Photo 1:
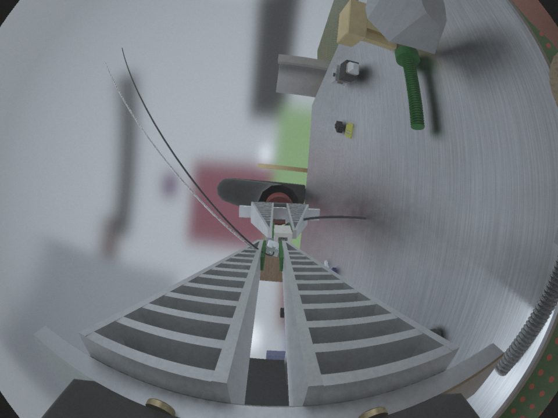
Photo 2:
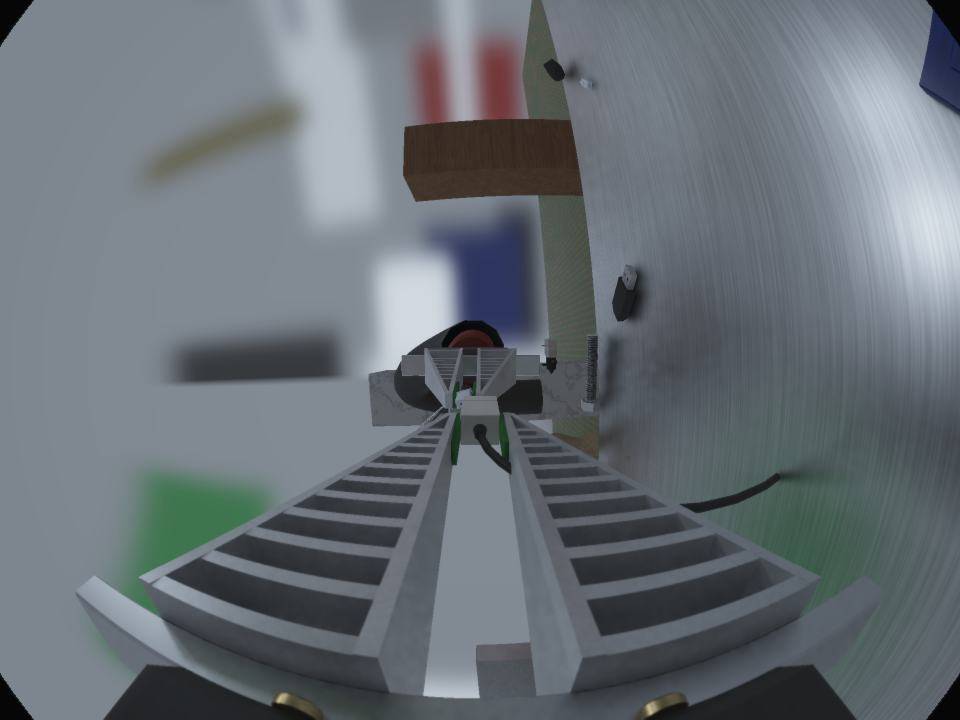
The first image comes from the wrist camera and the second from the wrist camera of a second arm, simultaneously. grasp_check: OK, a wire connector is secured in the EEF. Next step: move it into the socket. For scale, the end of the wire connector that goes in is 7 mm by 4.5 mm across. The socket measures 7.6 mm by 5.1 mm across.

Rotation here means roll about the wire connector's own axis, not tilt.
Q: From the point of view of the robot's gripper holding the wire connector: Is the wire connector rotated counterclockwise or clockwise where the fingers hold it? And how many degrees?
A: 16.4° clockwise
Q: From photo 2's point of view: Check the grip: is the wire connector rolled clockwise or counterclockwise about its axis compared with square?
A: counterclockwise
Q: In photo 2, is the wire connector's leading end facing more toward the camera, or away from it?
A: toward
